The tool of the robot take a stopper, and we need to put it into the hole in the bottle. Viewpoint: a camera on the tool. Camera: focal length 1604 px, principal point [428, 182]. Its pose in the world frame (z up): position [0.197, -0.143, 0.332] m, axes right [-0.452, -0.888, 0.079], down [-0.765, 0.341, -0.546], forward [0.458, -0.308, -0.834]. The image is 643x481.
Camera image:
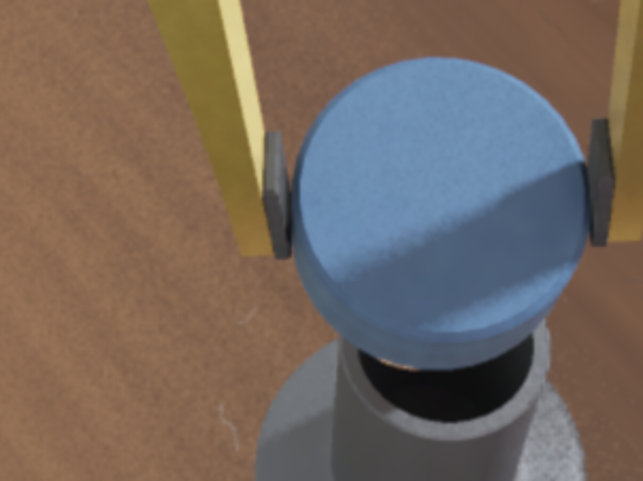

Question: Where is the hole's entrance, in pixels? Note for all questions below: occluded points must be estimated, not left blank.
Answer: [445, 340]
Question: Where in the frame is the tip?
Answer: [416, 291]
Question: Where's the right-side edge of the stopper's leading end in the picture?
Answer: [493, 305]
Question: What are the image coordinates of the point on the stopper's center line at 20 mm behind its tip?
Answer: [428, 248]
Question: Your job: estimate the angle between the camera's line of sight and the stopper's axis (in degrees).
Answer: 16
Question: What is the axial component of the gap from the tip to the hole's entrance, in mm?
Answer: 9
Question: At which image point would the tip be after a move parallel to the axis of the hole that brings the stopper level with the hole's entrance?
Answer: [411, 321]
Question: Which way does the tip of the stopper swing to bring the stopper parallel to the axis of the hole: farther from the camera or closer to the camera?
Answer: closer
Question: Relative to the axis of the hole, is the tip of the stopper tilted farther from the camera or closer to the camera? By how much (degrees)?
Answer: 13 degrees farther
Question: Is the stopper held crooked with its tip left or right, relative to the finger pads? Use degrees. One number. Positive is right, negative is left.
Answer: -6
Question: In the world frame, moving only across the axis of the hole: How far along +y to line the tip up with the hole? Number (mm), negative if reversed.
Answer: -3
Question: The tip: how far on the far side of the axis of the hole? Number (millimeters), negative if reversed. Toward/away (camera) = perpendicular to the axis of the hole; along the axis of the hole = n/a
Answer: 2
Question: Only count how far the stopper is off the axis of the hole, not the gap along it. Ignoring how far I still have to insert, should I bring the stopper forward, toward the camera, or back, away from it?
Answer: I should bring it forward.
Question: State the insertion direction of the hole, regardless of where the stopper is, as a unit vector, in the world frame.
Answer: [0.00, 0.00, -1.00]
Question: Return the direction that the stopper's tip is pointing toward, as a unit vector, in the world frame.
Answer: [0.21, -0.10, -0.97]
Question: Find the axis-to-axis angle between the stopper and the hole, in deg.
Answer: 14
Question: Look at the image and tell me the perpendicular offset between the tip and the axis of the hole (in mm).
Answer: 6
